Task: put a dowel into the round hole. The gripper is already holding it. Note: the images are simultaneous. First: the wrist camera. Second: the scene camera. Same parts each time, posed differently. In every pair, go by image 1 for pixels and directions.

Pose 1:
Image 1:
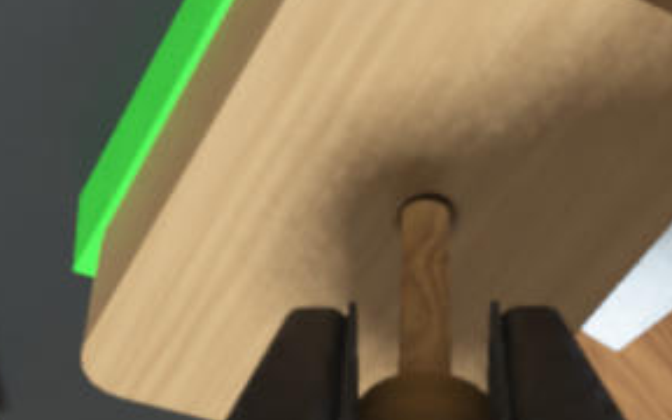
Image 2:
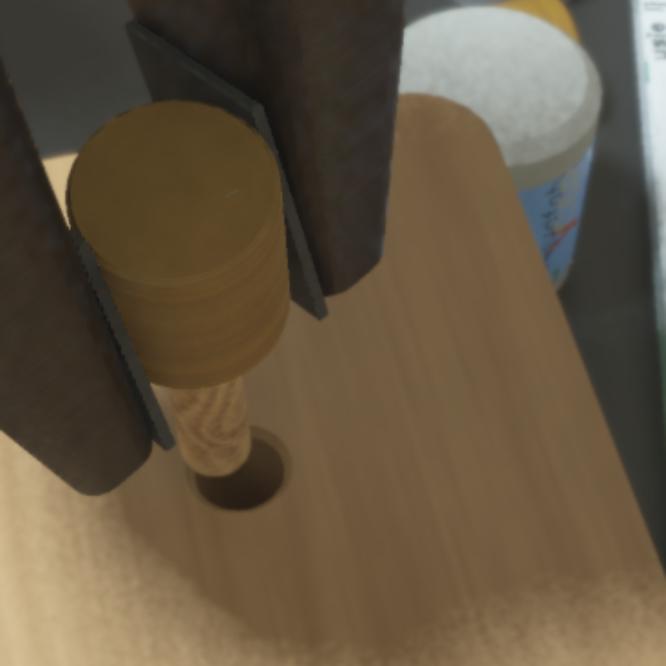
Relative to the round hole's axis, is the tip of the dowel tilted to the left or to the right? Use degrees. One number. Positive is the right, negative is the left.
9

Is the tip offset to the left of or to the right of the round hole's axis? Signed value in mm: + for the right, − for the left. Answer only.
-0.2

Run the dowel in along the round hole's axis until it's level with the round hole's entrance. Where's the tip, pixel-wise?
(423, 206)

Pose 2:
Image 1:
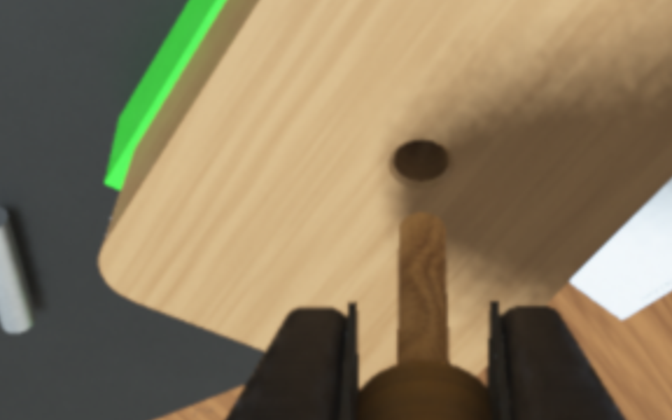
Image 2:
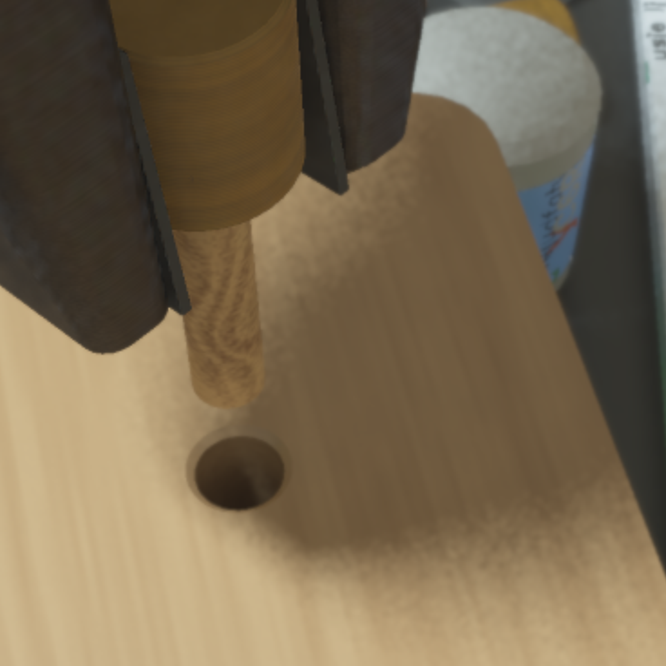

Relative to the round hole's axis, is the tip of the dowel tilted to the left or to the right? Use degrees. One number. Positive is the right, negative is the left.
0

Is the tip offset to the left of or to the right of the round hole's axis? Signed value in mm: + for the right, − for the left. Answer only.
0.0

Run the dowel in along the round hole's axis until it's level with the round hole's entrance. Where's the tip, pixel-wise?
(421, 164)

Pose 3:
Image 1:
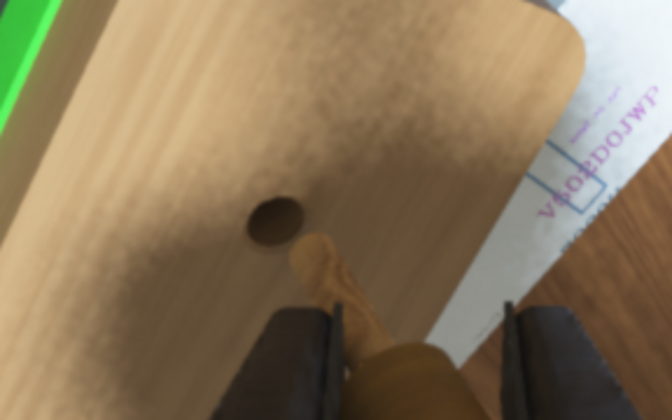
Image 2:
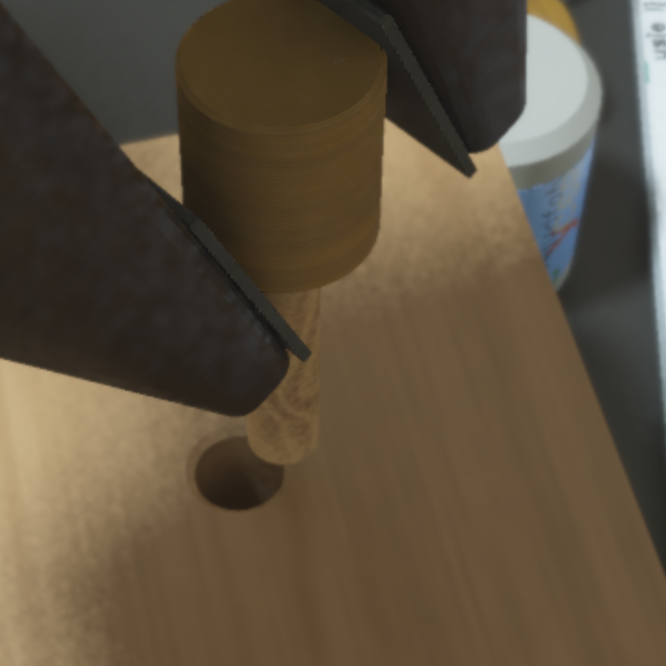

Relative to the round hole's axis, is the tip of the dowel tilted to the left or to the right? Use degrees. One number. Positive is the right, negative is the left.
-3

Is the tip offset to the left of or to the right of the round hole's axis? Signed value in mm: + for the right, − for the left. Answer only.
2.8

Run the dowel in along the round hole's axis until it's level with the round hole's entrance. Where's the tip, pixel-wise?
(302, 234)
